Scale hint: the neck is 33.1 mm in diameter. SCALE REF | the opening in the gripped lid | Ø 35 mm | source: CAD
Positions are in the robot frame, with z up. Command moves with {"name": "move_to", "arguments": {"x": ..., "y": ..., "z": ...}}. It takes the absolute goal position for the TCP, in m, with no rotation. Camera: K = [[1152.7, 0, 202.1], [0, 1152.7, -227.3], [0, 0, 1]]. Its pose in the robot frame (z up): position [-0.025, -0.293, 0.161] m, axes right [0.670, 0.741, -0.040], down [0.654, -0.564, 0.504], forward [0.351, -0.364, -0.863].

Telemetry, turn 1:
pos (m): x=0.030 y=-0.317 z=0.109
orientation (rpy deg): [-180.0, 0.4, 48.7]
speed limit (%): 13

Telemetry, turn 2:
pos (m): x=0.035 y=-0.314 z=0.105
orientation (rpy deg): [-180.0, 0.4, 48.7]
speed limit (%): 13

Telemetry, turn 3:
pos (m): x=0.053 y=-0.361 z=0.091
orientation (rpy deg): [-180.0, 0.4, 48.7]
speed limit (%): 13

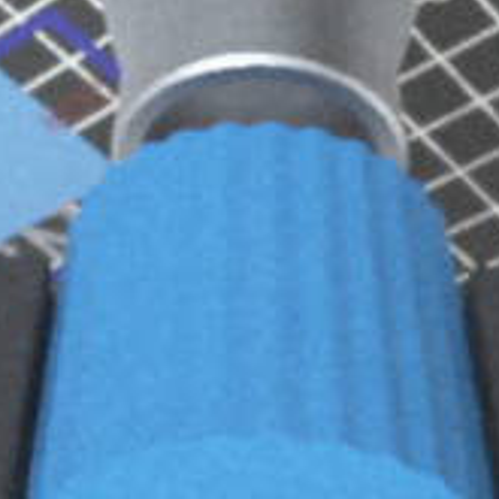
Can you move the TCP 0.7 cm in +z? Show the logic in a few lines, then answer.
Now at x=0.053 y=-0.361 z=0.091
Move by x=0.000 y=0.000 z=0.007
x: 0.053 + 0.000 = 0.053
y: -0.361 + 0.000 = -0.361
z: 0.091 + 0.007 = 0.098
Answer: {"name": "move_to", "arguments": {"x": 0.053, "y": -0.361, "z": 0.098}}
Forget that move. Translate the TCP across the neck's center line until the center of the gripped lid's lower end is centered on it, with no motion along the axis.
{"name": "move_to", "arguments": {"x": 0.053, "y": -0.361, "z": 0.091}}
